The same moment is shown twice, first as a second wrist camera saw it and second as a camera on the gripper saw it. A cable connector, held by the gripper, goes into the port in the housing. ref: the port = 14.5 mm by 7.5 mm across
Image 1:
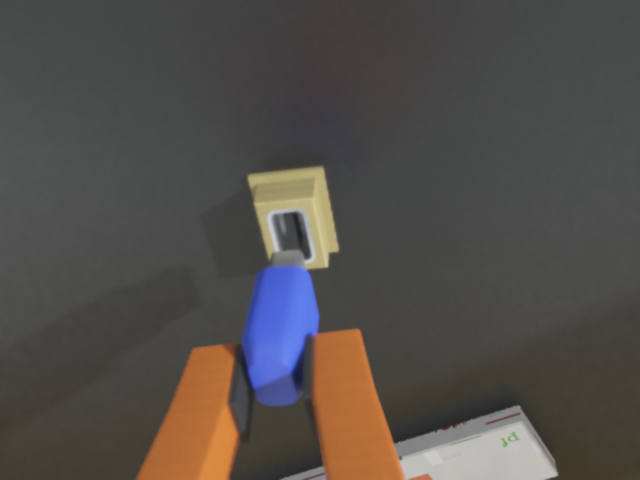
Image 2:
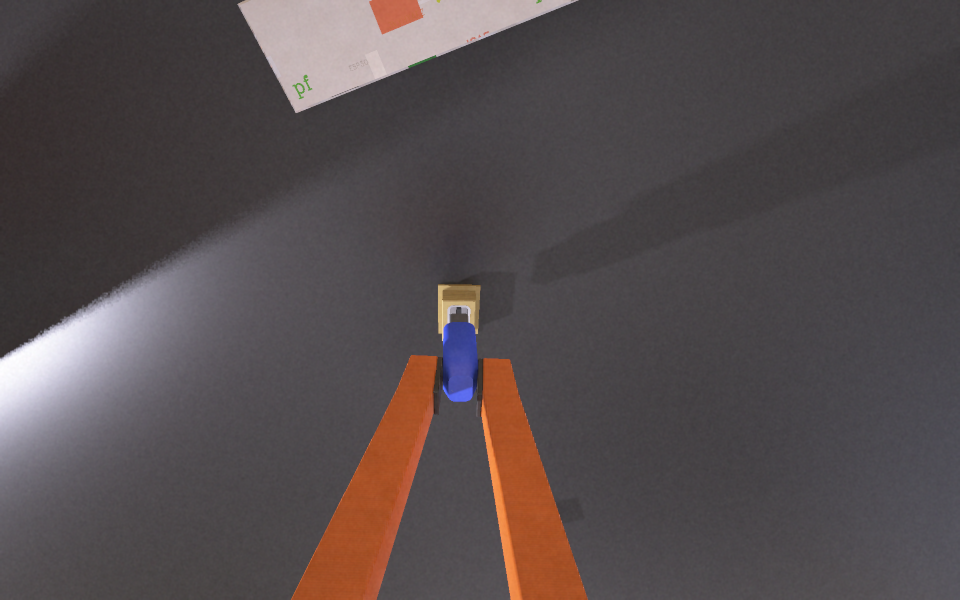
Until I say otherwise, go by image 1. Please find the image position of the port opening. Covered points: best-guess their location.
[291, 237]
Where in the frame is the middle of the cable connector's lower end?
[291, 275]
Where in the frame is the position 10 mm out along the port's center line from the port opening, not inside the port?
[288, 265]
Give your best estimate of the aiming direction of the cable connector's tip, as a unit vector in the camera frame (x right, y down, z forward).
[0.08, -0.60, 0.80]
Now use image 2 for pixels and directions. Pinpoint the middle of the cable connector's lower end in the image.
[458, 327]
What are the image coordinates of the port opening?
[458, 321]
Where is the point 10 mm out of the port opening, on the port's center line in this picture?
[458, 336]
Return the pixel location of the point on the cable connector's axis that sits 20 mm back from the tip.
[459, 362]
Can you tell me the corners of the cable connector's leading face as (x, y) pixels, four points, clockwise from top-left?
[449, 313], [468, 313], [467, 341], [449, 342]
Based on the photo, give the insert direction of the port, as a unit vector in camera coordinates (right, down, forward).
[-0.05, -0.53, 0.85]
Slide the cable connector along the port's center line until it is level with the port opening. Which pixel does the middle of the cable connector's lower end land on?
[458, 314]
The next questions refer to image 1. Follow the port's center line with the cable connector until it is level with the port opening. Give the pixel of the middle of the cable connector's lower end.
[295, 249]
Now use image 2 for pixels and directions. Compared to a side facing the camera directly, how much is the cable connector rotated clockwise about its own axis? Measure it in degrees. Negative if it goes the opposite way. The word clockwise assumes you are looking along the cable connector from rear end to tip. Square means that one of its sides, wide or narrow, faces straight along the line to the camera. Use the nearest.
2.6
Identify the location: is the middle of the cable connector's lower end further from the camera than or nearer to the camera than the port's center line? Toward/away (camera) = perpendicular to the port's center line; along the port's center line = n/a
Nearer
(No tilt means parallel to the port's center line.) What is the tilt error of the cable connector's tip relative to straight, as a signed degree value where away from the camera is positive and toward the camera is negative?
-2.0°
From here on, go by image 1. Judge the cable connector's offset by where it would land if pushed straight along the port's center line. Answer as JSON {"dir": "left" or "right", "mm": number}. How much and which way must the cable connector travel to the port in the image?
{"dir": "left", "mm": 1.1}
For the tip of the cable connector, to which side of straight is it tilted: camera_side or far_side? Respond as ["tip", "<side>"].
["tip", "far_side"]
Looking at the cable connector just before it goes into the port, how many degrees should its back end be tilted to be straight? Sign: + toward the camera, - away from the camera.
-1.6°
